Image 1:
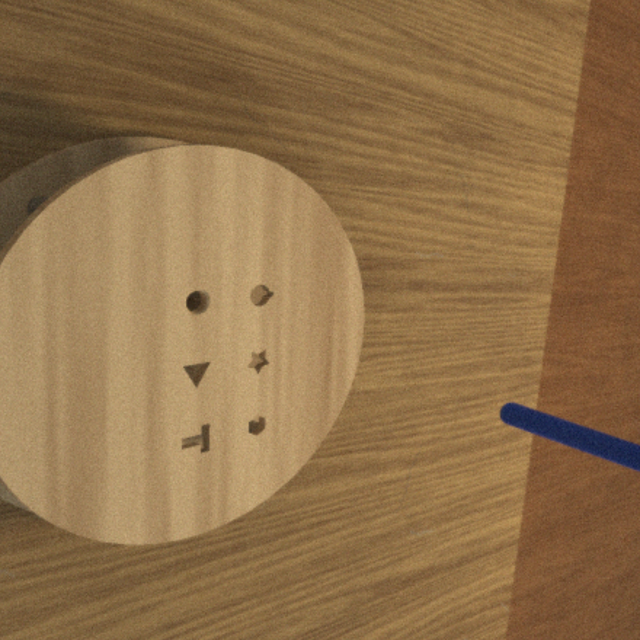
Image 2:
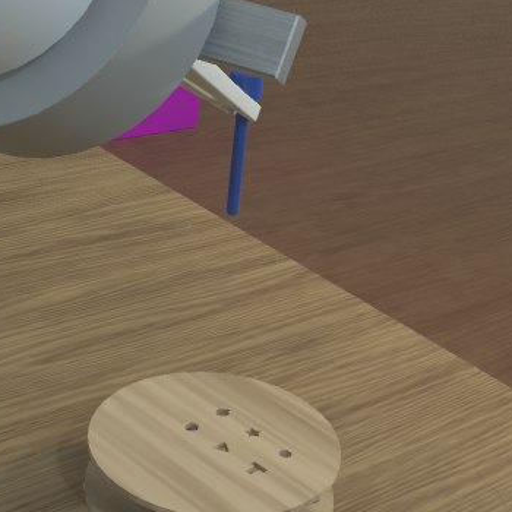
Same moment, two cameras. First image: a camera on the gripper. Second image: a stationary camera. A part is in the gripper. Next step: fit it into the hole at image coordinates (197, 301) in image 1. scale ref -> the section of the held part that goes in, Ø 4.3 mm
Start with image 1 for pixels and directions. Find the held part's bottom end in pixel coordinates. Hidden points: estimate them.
(502, 410)

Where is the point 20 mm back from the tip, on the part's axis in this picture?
(587, 440)

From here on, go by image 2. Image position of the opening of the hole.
(191, 426)

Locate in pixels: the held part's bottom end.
(231, 215)

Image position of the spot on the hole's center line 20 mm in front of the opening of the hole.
(196, 379)

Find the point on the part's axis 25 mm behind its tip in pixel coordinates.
(238, 148)

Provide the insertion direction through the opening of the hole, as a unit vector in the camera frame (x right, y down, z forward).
[-0.11, 0.93, 0.34]

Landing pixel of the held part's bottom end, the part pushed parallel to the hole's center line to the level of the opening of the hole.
(207, 432)

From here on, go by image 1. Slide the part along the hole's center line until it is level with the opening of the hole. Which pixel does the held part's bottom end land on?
(206, 327)

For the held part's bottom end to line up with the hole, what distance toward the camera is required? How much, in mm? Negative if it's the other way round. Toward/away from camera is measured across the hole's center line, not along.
+4

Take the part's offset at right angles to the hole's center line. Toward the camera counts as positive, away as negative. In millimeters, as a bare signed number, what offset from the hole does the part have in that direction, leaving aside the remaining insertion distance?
-4

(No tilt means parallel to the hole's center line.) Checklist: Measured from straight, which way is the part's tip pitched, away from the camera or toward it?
The tip is pitched 1.7° away from the camera.

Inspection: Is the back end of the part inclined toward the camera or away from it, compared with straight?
The back end is inclined 1.7° toward the camera.

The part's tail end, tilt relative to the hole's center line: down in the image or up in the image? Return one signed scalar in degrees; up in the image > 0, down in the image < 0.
-2.8

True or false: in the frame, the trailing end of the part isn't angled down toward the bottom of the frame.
False

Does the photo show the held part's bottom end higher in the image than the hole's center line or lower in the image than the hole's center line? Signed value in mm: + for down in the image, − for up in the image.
+5

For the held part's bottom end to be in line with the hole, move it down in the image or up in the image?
up

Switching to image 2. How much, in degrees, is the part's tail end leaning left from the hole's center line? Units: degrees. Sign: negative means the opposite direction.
+0.4
